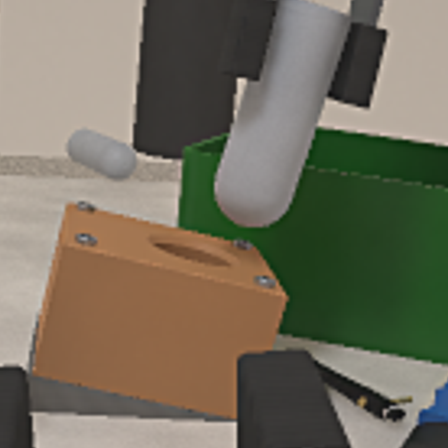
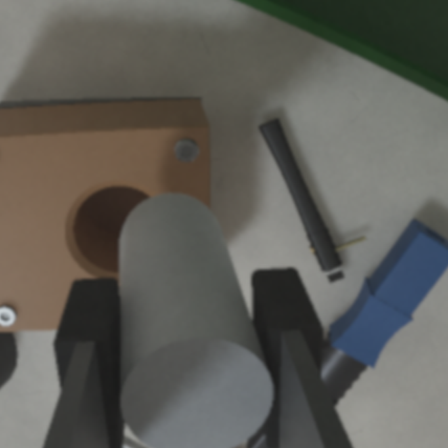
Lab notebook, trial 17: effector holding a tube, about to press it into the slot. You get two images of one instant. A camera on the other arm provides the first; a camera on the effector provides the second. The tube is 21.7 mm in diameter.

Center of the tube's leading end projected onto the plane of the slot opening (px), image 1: (233, 255)
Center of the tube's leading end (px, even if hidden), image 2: (168, 224)
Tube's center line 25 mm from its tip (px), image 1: (270, 138)
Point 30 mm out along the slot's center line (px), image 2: (112, 287)
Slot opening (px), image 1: (194, 250)
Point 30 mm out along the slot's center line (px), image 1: (223, 144)
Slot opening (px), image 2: (119, 233)

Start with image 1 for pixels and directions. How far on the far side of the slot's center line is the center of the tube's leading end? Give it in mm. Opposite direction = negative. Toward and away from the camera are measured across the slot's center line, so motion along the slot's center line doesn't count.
7.1

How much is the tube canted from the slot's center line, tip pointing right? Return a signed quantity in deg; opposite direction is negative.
-3
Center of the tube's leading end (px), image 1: (241, 223)
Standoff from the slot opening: 9.3 mm
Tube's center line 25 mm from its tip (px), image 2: (176, 276)

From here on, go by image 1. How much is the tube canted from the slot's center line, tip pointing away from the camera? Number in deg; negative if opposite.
2

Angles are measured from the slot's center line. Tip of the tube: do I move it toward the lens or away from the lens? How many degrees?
Toward the lens, 2°
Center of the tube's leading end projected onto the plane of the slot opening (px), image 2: (167, 210)

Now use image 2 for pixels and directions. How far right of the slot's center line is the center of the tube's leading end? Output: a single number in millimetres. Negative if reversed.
11.2

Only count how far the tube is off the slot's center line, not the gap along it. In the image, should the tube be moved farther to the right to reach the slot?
No

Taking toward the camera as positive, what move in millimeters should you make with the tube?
-6.1 mm

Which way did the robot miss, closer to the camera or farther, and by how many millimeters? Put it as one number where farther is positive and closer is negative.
-6.1 mm
